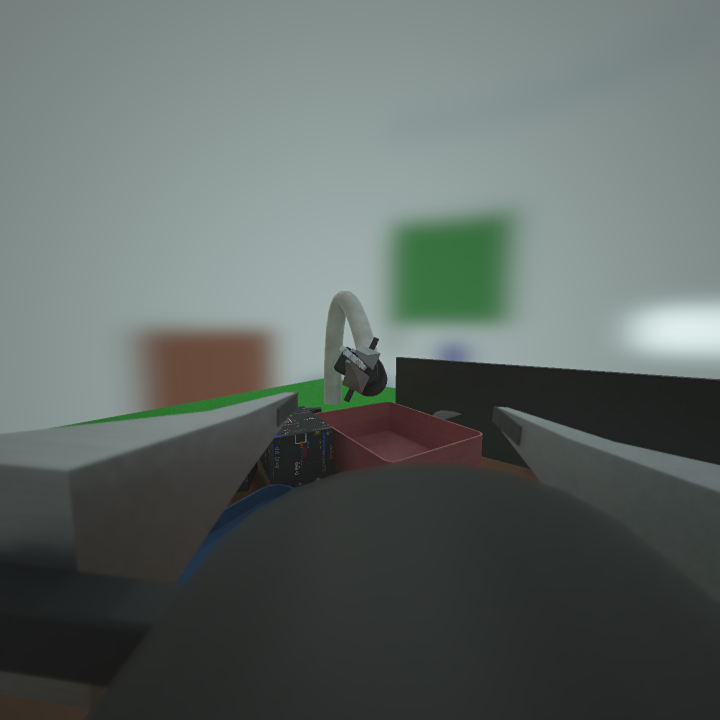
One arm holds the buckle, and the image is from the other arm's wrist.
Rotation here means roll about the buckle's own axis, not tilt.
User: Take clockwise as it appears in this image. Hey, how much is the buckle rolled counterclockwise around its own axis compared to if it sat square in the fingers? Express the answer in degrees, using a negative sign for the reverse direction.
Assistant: -11

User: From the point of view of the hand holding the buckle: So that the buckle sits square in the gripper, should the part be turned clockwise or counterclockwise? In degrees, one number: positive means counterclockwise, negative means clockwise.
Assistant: -11

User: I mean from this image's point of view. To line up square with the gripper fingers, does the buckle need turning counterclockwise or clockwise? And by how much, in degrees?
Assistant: Counterclockwise, 11°

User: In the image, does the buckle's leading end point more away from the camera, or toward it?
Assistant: Toward
